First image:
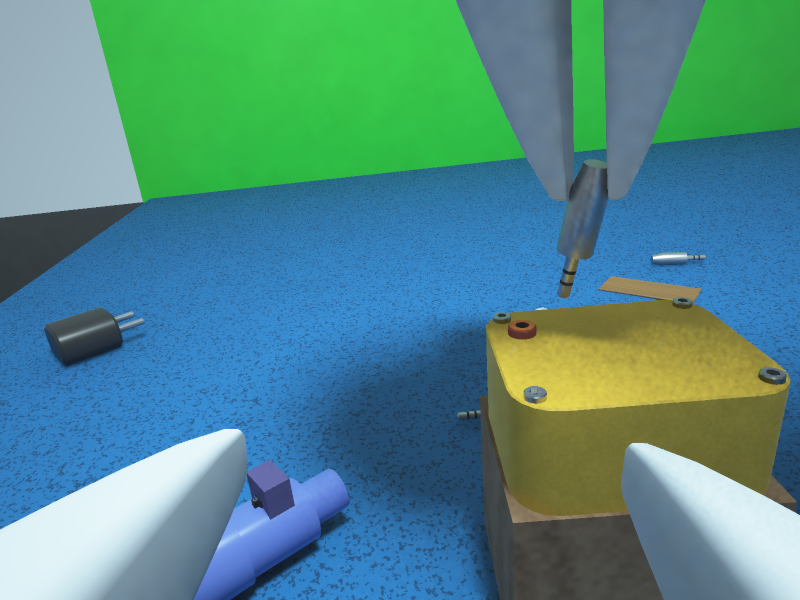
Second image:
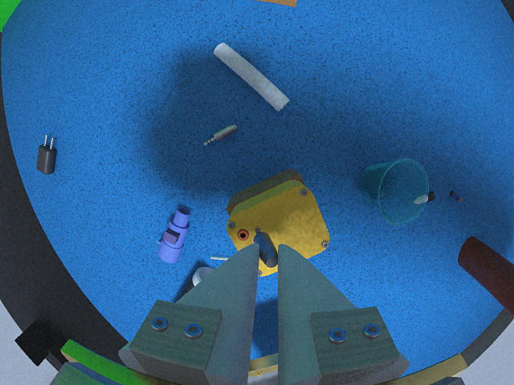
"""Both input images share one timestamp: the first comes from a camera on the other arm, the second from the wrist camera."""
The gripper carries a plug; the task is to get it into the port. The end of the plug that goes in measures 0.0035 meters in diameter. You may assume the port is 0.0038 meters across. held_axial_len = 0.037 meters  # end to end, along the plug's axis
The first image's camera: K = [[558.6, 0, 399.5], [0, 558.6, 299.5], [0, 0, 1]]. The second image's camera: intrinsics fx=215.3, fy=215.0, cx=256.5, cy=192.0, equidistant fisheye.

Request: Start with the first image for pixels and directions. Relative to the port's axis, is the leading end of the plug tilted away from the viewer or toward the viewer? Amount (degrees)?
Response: away, 9°
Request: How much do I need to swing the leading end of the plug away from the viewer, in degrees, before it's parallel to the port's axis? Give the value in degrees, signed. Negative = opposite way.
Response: -9
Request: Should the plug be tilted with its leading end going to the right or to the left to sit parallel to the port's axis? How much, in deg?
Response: right, 11°
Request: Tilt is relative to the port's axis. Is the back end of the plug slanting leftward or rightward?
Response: It slants rightward.
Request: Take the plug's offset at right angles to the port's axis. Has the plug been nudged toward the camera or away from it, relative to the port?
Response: Away from it
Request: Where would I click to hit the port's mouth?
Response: [522, 325]
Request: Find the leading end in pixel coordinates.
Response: [562, 295]
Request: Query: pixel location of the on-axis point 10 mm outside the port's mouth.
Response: [522, 291]
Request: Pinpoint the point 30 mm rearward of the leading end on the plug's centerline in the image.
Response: [589, 193]
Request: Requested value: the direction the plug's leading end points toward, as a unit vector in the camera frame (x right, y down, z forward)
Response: [-0.06, 0.84, 0.54]
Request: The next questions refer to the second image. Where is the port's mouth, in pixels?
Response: [242, 235]
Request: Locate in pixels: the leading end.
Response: [256, 228]
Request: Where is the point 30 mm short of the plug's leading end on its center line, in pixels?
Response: [268, 254]
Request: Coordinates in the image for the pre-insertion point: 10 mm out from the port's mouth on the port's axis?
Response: [241, 241]
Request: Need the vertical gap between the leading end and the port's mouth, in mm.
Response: 6.4 mm
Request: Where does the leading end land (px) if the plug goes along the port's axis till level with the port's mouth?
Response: [257, 224]
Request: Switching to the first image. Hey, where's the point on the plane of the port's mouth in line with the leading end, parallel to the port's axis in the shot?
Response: [562, 317]
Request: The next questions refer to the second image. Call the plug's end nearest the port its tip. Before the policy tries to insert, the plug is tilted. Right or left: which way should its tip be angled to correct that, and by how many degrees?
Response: Right, 13 degrees
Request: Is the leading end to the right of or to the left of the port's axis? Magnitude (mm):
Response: right, 8.3 mm
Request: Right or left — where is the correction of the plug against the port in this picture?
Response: Left
